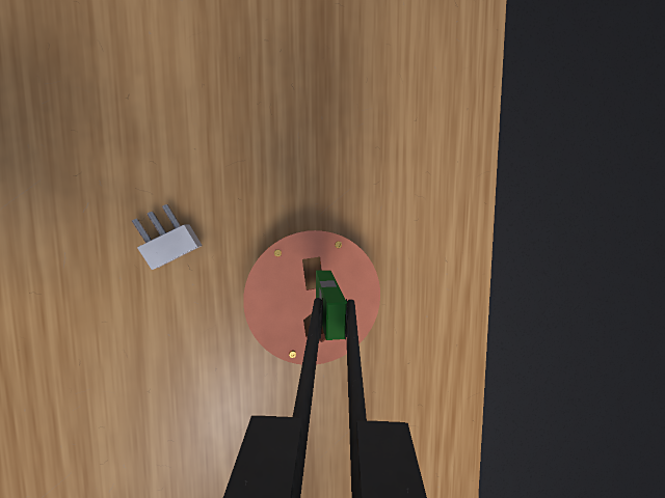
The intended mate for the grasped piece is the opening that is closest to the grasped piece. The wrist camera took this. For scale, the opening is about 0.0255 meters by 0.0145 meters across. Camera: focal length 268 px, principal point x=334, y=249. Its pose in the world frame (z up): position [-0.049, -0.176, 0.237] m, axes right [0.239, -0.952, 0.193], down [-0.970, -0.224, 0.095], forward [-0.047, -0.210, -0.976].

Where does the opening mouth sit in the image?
x=313, y=273
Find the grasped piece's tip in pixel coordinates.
x=323, y=284
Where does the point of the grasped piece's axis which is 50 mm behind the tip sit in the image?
x=335, y=318
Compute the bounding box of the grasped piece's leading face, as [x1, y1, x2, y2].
[316, 270, 329, 297]
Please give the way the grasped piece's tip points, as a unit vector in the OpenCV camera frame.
[-0.17, -0.24, 0.96]
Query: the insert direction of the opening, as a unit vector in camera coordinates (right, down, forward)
[-0.19, -0.10, 0.98]
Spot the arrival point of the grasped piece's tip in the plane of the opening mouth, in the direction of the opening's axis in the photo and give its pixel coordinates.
x=318, y=277
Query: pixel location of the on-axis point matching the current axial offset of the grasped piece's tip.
x=317, y=280
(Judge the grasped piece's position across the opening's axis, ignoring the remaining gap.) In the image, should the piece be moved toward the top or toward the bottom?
Top
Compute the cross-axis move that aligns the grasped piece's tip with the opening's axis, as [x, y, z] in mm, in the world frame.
[2.1, 4.7, 0.0]
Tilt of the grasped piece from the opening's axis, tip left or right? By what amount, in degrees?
right, 1 degree
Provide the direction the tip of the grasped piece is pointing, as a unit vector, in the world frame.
[0.14, 0.01, -0.99]
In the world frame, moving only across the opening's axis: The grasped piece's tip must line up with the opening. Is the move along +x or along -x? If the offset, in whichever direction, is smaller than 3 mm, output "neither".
neither
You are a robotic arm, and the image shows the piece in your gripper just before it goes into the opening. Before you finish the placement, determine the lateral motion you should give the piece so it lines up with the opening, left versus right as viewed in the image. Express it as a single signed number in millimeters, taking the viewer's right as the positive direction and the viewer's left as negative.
-4.0 mm
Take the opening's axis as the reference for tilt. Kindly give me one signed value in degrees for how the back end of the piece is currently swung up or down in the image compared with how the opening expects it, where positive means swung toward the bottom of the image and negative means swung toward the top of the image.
+8°
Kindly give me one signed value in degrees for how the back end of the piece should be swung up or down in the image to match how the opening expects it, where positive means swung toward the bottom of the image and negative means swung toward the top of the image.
-8°
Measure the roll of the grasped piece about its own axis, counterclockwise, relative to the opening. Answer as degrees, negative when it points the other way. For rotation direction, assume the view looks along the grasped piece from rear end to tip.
-7
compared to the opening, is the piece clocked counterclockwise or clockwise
clockwise
